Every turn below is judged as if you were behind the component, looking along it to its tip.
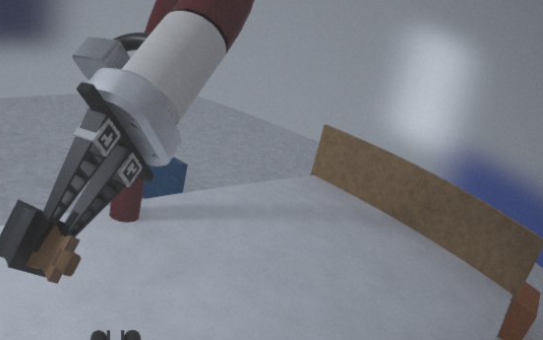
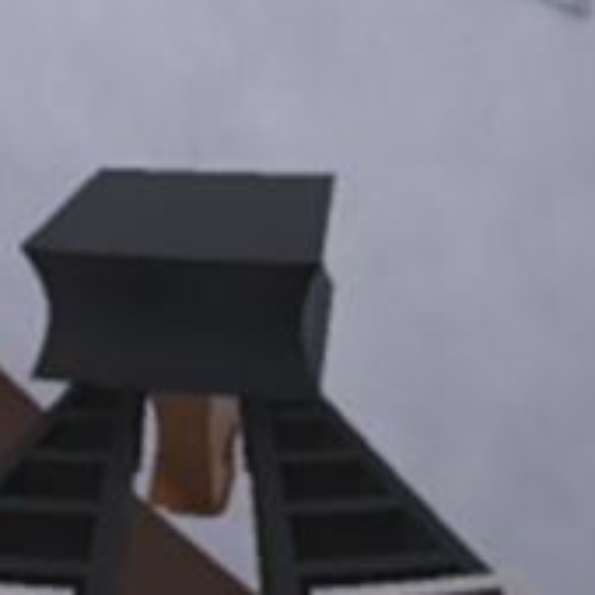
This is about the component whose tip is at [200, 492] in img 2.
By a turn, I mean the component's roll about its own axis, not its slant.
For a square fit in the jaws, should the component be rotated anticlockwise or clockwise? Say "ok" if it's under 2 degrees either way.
Anticlockwise
